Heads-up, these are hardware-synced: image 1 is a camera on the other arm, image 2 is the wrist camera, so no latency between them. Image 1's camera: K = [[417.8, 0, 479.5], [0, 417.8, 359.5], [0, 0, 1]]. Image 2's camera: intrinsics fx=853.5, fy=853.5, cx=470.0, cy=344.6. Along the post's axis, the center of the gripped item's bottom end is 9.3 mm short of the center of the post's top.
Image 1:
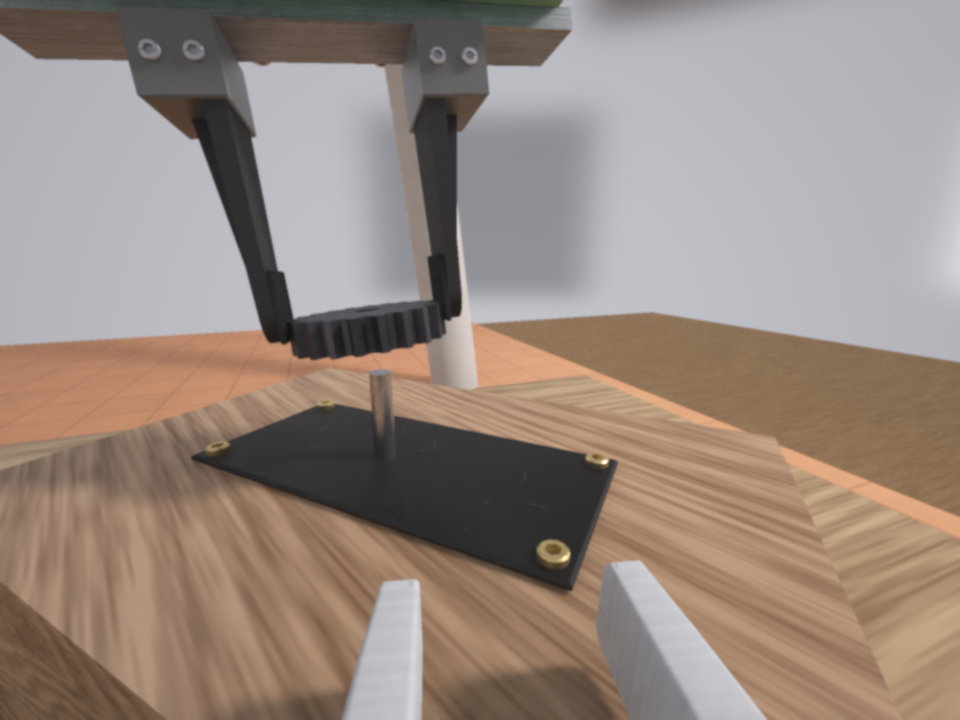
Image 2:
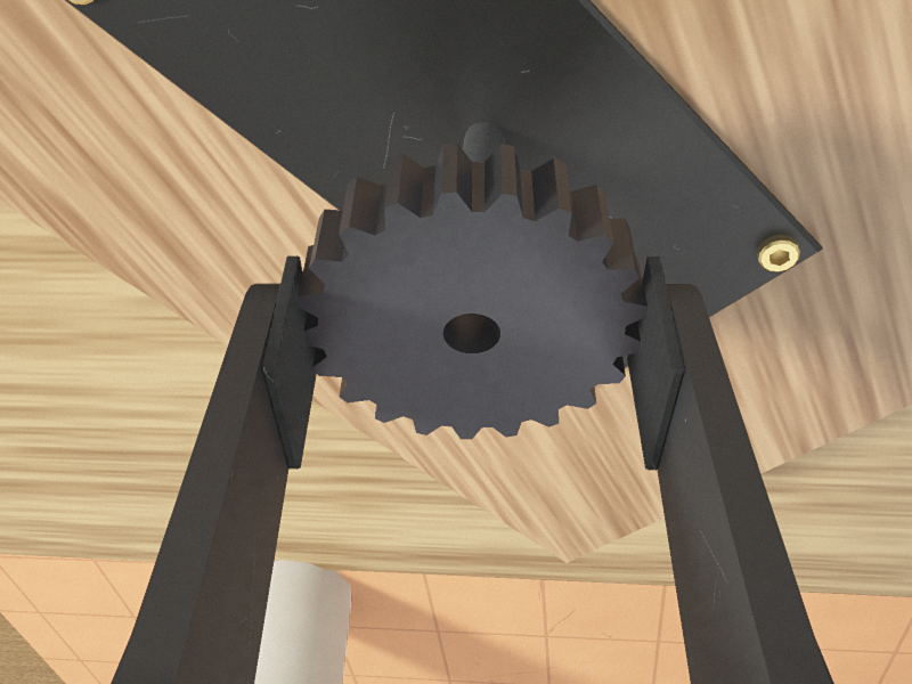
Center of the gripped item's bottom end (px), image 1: (372, 342)
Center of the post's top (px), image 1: (380, 372)
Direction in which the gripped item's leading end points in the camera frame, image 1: [0.11, 0.97, 0.22]
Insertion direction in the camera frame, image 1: [0.00, 0.97, 0.24]
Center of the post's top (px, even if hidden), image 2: (467, 240)
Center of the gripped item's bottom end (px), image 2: (472, 283)
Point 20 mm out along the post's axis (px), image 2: (450, 338)
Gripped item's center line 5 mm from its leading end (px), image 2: (471, 309)
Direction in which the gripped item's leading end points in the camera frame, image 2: [0.00, -0.73, 0.69]
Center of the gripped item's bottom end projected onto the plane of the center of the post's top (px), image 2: (478, 240)
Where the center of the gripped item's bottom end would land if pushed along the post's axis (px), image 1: (374, 372)

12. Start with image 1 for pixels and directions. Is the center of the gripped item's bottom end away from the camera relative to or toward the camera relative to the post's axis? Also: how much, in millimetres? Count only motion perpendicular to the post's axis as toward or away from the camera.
0.1 mm toward

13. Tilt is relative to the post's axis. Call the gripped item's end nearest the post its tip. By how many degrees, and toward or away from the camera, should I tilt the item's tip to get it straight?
3 degrees, away from the camera.

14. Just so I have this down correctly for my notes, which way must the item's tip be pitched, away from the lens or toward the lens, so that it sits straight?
Away

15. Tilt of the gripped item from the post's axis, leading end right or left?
Right

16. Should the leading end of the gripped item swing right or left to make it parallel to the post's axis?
Left
